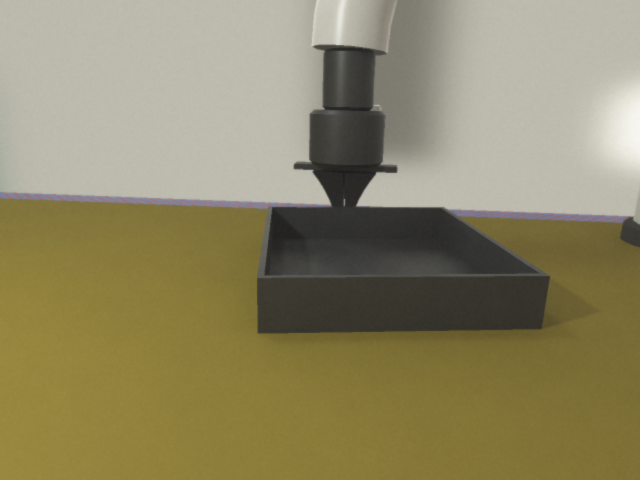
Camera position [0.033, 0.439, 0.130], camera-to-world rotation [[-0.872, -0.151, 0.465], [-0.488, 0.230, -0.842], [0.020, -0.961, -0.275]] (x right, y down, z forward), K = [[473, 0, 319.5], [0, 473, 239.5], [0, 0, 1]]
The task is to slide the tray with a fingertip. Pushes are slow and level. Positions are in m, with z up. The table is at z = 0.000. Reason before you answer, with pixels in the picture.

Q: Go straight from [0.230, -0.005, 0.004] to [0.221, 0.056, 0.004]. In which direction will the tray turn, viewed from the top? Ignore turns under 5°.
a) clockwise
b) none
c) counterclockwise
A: Center of mass: [374, 263]
Path: [360, 229] to [342, 244]
Looking along the push, its line passes 0.045 m right of the center of mass.
Pushing on the right turns it counterclockwise.
Answer: c
